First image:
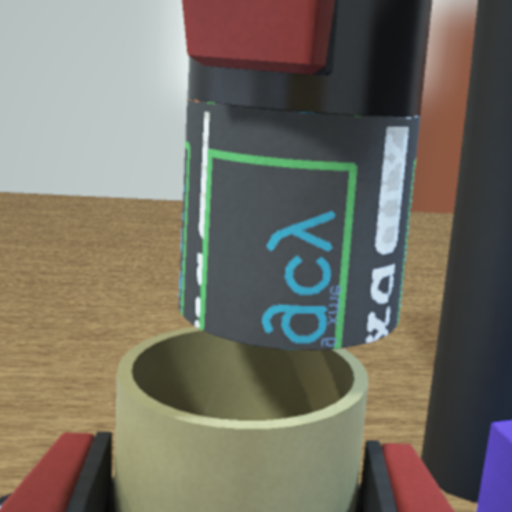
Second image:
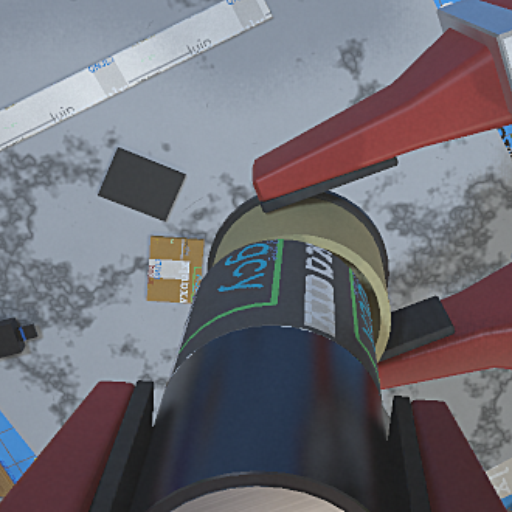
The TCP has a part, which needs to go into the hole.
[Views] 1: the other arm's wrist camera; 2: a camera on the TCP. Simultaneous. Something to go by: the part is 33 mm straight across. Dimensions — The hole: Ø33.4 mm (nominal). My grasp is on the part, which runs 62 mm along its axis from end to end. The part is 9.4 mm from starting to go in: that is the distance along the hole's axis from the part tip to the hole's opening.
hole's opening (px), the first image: (245, 367)
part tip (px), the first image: (289, 309)
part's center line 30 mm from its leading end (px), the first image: (304, 109)
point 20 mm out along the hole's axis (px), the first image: (252, 239)
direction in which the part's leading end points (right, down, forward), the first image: [-0.08, 0.98, 0.20]
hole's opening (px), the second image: (296, 322)
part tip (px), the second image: (280, 321)
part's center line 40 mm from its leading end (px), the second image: (268, 469)
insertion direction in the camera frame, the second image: [-0.05, -0.28, 0.96]
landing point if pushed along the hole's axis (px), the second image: (282, 296)
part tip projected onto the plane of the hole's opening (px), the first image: (285, 367)
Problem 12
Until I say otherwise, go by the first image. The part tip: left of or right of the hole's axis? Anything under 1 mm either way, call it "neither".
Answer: right
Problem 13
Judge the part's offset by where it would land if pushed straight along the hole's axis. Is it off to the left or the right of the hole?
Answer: right
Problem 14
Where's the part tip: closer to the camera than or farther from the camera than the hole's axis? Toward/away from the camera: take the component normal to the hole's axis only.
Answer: farther
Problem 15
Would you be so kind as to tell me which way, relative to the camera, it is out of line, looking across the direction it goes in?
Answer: Away from the camera
